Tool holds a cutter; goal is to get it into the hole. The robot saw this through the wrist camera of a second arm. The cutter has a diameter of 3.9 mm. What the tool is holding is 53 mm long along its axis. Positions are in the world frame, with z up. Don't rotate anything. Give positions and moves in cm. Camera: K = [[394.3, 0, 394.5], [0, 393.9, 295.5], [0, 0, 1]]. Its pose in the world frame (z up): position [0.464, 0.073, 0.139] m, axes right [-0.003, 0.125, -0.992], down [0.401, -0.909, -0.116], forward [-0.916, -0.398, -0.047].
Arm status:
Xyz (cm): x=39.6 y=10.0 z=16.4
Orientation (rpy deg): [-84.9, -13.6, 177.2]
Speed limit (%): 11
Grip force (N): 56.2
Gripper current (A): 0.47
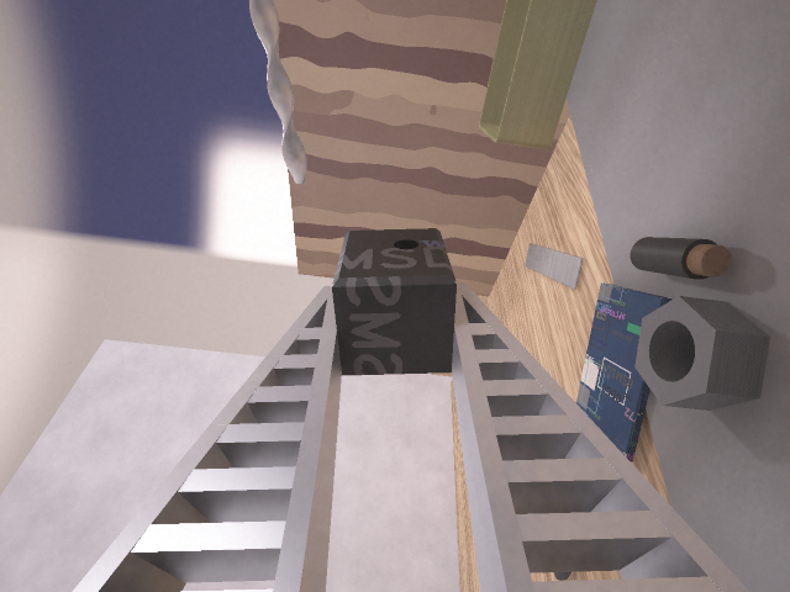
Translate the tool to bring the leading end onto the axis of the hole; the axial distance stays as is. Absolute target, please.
x=40.5 y=10.2 z=14.6
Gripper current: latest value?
0.47 A
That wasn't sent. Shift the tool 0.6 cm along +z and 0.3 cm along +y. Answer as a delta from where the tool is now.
x=0.0 y=0.3 z=0.6
